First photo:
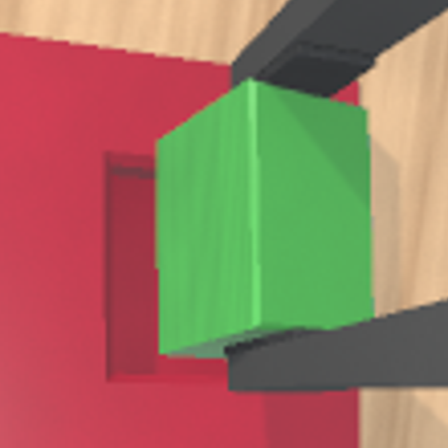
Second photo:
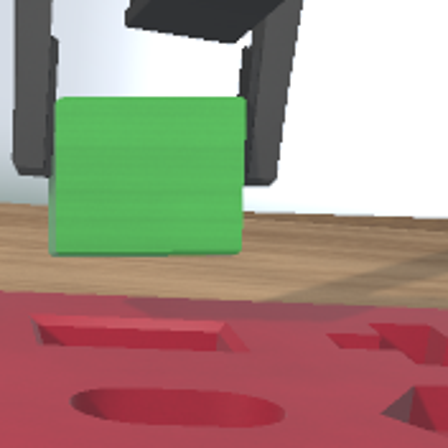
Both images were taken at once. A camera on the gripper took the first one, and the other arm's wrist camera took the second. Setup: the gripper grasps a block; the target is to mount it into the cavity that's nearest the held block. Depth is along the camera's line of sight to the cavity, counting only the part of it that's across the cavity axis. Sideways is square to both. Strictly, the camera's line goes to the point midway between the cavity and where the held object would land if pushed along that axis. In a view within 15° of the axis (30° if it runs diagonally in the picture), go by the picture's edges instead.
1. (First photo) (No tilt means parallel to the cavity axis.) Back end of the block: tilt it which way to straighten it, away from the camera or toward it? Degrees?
Toward the camera, 10°
